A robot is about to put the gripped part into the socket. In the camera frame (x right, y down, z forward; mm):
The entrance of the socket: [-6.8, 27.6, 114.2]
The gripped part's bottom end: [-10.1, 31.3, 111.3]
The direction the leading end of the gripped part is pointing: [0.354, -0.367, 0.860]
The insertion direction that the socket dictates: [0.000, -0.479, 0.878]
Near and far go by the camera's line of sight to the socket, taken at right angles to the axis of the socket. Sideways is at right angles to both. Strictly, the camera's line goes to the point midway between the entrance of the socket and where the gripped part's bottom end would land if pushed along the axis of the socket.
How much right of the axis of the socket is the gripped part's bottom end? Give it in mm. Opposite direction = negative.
-3
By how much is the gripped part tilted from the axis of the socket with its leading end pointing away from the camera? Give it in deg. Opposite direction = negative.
3
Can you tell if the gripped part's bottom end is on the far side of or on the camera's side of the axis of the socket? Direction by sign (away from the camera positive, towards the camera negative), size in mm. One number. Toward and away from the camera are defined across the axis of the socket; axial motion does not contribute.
2
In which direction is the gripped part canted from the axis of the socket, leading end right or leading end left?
right
